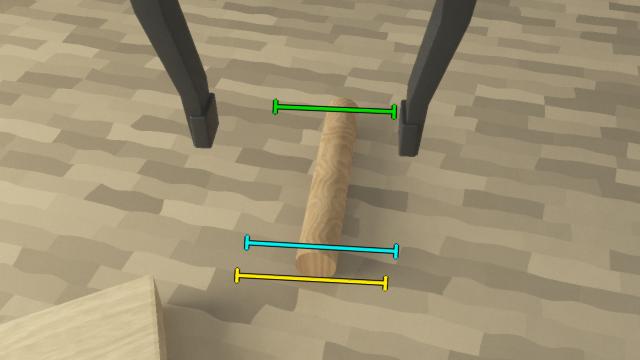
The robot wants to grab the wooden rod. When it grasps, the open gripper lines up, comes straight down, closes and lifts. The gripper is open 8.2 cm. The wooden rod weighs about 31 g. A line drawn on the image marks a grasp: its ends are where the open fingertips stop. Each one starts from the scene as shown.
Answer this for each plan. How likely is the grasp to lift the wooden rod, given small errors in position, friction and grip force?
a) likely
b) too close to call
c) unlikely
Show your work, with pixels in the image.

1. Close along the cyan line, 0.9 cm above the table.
Open fingertips: (246, 242) and (396, 251)
Way in: clear.
The fingers overlap it by 1.3 cm from their tips.
Width at the pads: 2.2 cm
Once gripped, the pads press on it head-on.
Weight: about 31 g
Center of mass: (331, 178), 5.3 cm horizontally from the middle of where it's gripped
The pads can hold that.
Answer: a

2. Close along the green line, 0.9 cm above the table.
Open fingertips: (275, 106) and (394, 111)
Way in: clear.
The fingers overlap it by 1.2 cm from their tips.
Width at the pads: 2.1 cm
Once gripped, the pads press on it head-on.
Weight: about 31 g
Center of mass: (331, 178), 6.8 cm horizontally from the middle of where it's gripped
The pads can hold that.
Answer: a
